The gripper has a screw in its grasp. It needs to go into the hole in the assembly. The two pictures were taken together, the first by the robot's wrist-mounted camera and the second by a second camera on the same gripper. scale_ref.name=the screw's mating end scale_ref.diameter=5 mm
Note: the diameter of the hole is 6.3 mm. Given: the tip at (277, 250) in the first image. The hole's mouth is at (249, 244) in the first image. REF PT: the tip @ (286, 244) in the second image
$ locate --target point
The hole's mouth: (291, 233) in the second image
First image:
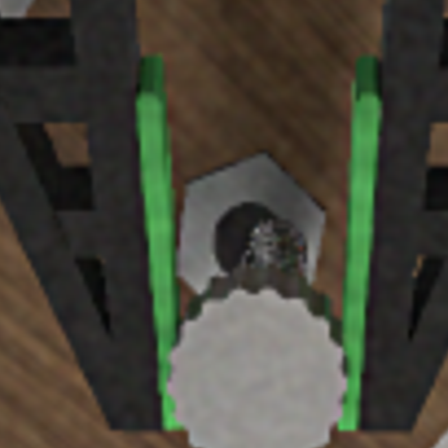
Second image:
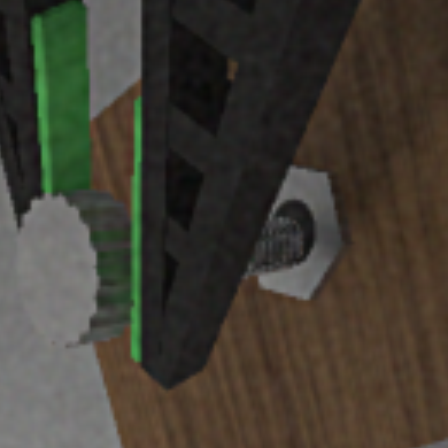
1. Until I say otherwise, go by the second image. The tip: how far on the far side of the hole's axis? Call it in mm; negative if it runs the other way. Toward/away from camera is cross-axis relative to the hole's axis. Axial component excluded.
-2.3
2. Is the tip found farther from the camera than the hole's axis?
no
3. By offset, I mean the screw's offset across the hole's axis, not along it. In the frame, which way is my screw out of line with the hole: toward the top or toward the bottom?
bottom
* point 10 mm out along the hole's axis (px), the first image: (244, 281)
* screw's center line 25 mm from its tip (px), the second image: (89, 268)
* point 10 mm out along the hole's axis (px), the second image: (223, 241)
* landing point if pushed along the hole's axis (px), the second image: (309, 241)
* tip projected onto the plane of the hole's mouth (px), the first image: (278, 237)
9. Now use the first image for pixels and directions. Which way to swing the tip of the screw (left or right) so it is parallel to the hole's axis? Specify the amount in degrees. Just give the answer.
left, 1°
